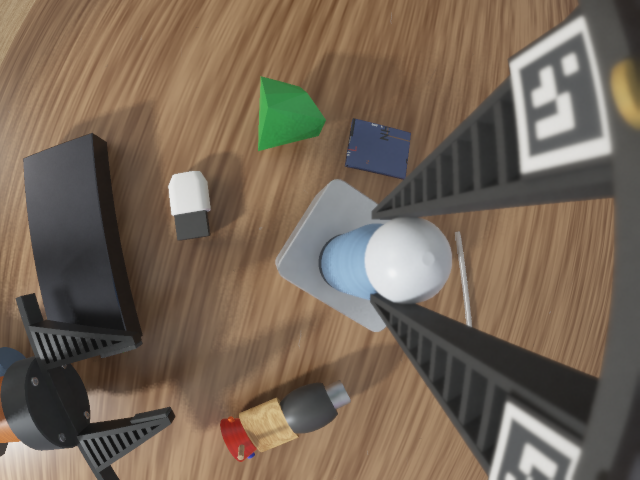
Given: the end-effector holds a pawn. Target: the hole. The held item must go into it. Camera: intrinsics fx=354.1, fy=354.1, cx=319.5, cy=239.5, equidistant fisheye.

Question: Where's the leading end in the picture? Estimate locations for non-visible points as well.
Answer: [350, 263]
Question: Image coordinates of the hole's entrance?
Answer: [347, 262]
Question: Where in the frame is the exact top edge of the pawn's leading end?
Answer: [350, 234]
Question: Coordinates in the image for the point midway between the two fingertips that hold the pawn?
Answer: [381, 256]
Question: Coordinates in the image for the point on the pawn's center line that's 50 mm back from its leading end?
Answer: [389, 261]
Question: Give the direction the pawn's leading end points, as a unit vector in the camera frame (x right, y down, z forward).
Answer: [-0.17, 0.08, 0.98]
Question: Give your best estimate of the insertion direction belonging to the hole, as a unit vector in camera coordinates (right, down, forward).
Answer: [-0.15, 0.00, 0.99]
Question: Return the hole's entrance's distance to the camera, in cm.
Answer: 17.2 cm
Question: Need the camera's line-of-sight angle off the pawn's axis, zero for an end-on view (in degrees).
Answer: 14.7°
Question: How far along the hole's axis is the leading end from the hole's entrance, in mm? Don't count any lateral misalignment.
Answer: Unclear from nearly end-on: roughly 2 to 20 mm. A look from the side would help.
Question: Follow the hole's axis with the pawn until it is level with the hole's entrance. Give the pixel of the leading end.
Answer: [347, 262]
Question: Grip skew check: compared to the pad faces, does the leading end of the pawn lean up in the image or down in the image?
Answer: down
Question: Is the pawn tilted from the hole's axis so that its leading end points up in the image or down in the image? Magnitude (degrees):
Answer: down, 4.3°
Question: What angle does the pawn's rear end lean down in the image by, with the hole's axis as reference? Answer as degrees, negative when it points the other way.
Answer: -4.3
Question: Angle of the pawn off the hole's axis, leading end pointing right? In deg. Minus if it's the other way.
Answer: -1.1
